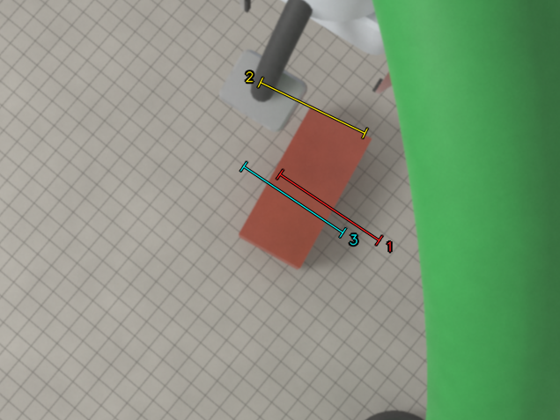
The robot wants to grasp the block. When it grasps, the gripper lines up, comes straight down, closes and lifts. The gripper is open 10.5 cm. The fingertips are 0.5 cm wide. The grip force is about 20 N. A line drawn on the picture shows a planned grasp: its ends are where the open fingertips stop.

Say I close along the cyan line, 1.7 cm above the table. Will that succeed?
Yes
